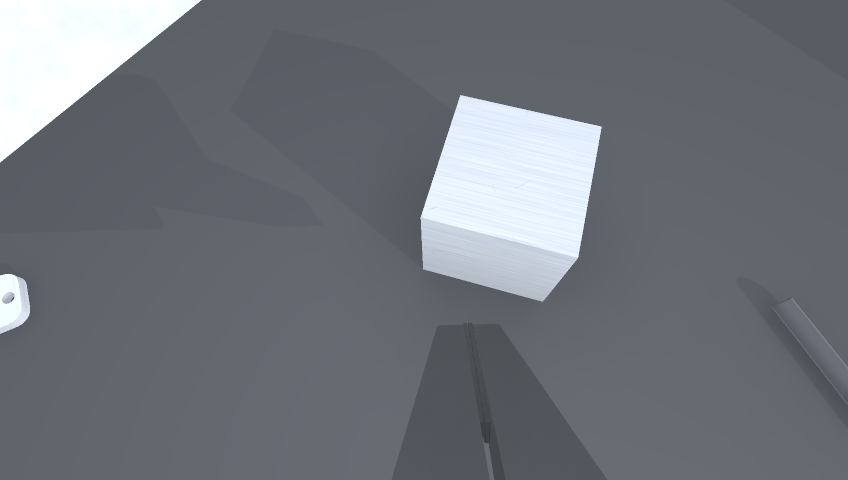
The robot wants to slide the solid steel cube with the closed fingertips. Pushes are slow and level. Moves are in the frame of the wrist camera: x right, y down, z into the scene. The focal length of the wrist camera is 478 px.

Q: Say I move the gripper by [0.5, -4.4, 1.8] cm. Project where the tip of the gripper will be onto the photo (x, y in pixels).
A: [479, 169]

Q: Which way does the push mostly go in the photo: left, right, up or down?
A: up

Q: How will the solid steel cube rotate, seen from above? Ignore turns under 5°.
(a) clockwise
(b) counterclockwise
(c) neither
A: a

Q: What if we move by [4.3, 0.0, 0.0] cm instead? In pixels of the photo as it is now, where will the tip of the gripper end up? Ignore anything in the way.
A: [636, 331]

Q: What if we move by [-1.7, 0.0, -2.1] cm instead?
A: [397, 351]
